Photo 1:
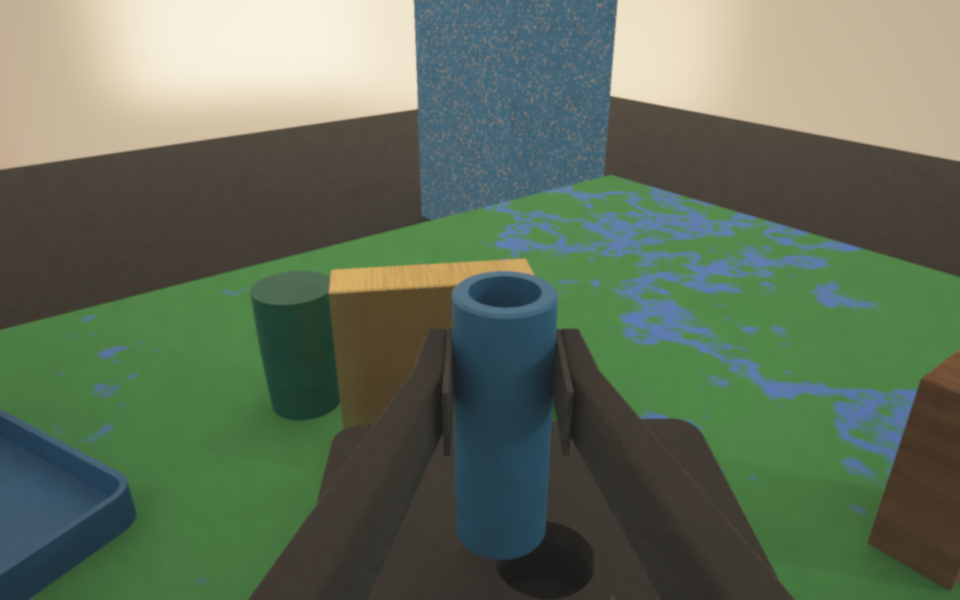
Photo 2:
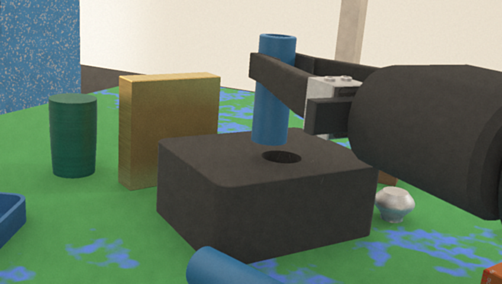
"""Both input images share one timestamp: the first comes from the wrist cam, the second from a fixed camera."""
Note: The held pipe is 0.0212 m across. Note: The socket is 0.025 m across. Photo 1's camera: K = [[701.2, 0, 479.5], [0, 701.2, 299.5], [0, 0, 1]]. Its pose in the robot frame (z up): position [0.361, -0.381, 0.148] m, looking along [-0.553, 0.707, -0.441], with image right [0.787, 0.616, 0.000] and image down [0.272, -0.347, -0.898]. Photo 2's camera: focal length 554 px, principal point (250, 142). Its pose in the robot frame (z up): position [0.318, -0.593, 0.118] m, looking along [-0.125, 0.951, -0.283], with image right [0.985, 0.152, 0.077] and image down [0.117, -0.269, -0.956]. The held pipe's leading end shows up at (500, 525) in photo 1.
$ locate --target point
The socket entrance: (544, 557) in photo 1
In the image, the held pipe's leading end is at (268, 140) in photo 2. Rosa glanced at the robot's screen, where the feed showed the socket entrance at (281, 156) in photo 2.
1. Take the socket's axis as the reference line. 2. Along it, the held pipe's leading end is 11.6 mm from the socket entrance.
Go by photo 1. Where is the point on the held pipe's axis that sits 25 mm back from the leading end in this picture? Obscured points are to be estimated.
(502, 439)
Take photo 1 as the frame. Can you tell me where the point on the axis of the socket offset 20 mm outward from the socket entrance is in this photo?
(547, 494)
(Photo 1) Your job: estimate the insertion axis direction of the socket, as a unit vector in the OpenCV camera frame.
[0.00, 0.90, 0.44]
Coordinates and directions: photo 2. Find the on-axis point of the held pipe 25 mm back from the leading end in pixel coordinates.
(272, 99)
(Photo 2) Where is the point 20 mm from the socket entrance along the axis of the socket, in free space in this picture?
(284, 125)
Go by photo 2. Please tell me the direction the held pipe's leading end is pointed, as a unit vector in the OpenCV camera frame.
[-0.08, 0.96, 0.28]
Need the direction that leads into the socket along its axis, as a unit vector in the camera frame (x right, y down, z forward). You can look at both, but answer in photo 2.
[-0.08, 0.96, 0.28]
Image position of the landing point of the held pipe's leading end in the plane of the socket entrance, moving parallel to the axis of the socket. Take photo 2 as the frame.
(267, 158)
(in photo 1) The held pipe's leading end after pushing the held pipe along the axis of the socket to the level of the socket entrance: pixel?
(500, 561)
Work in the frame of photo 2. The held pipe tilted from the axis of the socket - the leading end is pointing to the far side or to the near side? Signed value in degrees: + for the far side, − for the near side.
0
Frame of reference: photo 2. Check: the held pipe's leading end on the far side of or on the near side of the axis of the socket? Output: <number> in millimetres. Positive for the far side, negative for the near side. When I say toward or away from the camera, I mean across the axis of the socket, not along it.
-7
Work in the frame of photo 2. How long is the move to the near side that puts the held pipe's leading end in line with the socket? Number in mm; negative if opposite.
-7
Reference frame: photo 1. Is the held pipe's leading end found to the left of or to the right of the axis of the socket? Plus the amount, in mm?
11 mm left
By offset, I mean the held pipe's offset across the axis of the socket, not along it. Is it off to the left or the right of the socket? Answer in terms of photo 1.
left
